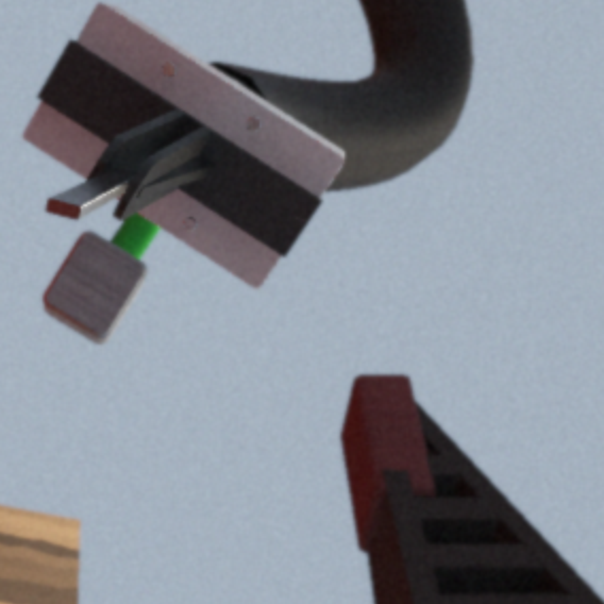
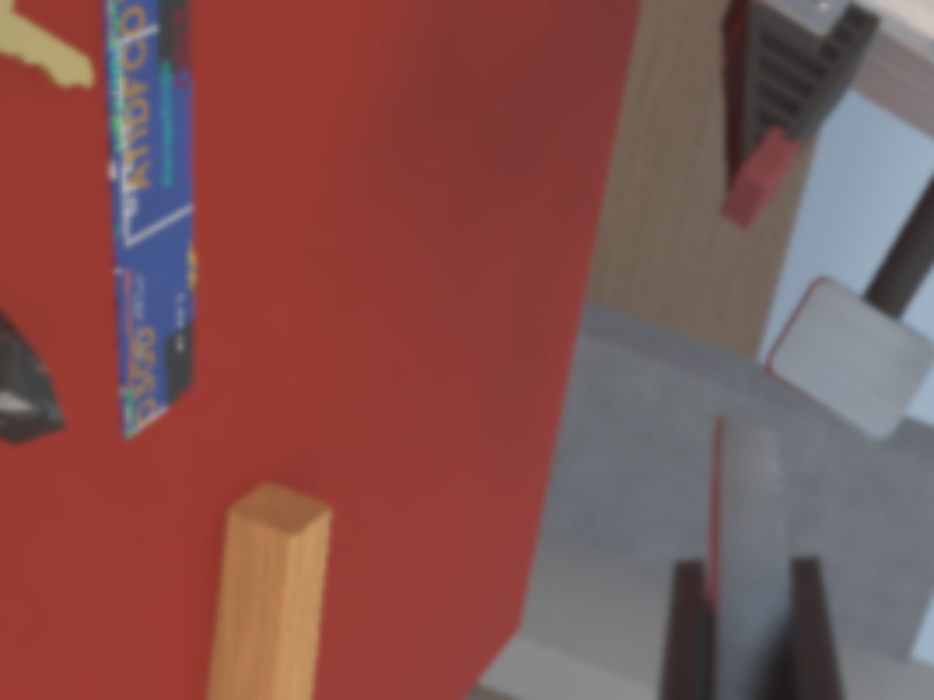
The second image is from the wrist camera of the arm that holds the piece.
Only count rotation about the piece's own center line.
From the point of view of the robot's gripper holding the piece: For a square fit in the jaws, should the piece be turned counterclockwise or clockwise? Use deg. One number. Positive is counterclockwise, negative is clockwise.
18

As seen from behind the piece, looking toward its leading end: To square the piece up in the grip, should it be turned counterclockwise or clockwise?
counterclockwise

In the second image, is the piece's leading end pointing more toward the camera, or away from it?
away
